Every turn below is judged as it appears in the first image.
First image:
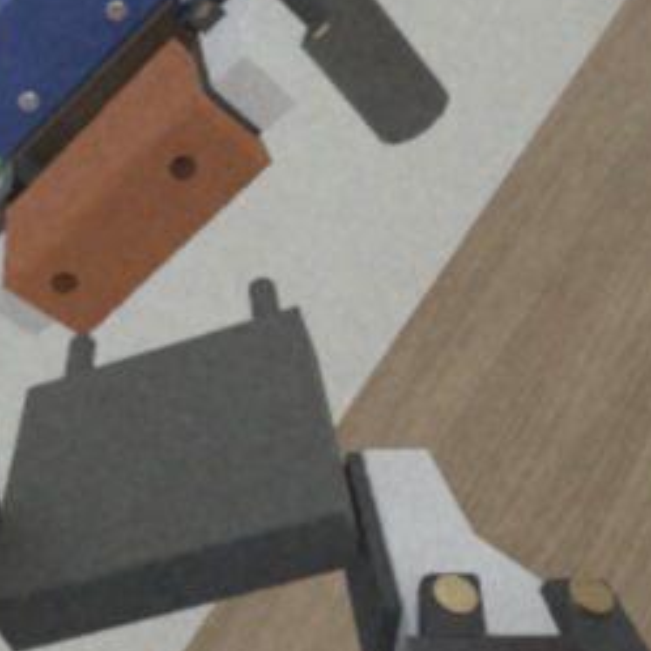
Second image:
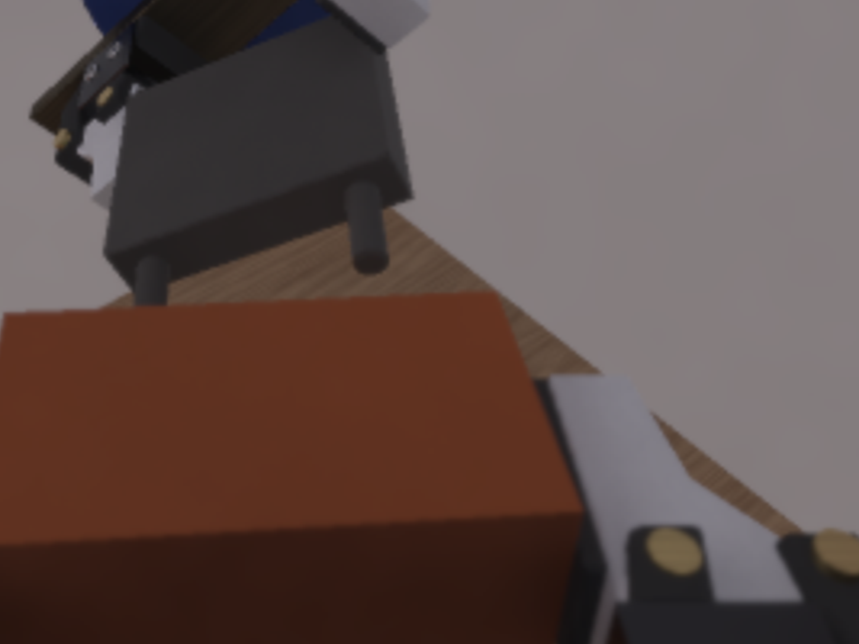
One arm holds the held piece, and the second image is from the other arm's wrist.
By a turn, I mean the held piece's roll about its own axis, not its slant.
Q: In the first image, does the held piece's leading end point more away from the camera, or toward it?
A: Away
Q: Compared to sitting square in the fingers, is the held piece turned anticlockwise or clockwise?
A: Anticlockwise
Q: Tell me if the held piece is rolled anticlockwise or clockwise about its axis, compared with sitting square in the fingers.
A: Anticlockwise
